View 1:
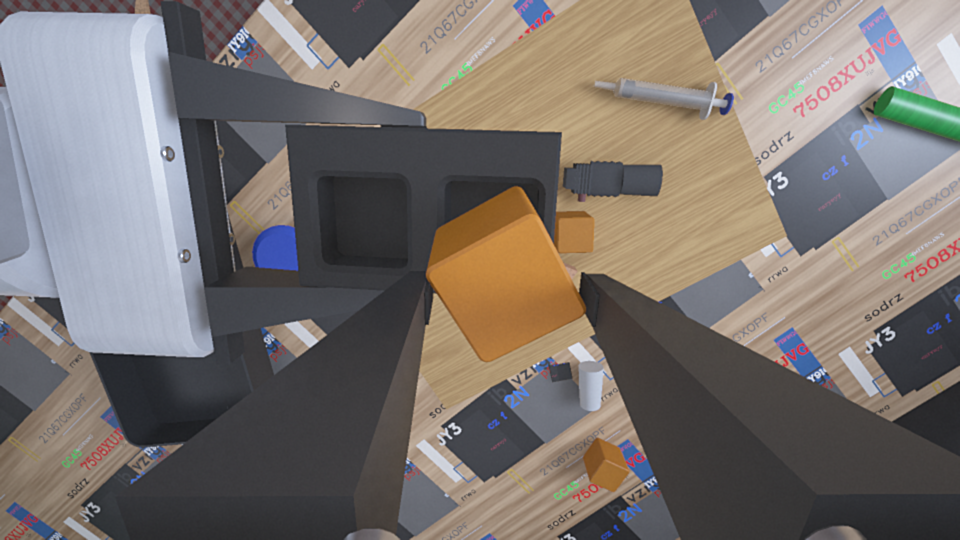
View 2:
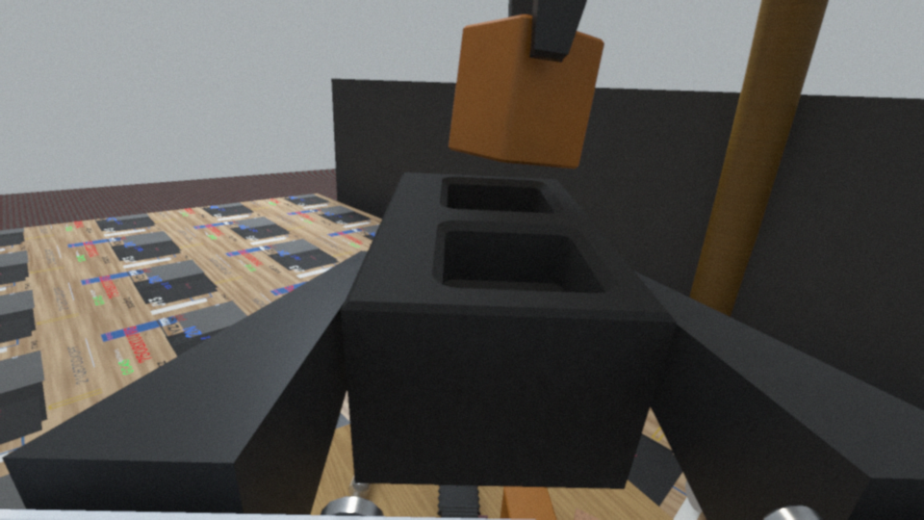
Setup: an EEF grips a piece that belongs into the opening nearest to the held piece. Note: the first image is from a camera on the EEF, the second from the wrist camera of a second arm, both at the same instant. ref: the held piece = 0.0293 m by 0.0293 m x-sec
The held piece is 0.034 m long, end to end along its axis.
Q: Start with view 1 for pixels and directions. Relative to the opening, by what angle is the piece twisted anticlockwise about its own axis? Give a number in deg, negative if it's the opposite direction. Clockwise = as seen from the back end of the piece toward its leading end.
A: 30
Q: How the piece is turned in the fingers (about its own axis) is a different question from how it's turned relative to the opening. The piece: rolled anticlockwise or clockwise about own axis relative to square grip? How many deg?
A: anticlockwise, 30°
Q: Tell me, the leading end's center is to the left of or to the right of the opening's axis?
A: right
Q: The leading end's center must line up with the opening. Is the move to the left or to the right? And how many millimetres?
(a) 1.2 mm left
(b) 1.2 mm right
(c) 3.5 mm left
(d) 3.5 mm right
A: c
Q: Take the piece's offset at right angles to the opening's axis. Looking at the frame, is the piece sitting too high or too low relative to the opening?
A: Too low
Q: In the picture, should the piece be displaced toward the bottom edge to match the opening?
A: No
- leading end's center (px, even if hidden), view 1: (498, 248)
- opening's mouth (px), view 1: (489, 230)
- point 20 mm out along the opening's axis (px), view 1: (484, 243)
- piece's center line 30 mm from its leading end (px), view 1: (506, 287)
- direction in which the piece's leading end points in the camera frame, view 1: [-0.03, -0.36, 0.93]
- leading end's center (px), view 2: (511, 159)
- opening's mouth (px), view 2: (498, 192)
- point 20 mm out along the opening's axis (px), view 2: (504, 123)
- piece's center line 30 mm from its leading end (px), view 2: (529, 49)
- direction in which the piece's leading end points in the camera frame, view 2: [-0.13, 0.94, 0.30]
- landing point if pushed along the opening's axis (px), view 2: (508, 190)
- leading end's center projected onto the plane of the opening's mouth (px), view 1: (500, 241)
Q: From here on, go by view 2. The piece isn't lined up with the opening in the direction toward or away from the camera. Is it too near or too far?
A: Too far
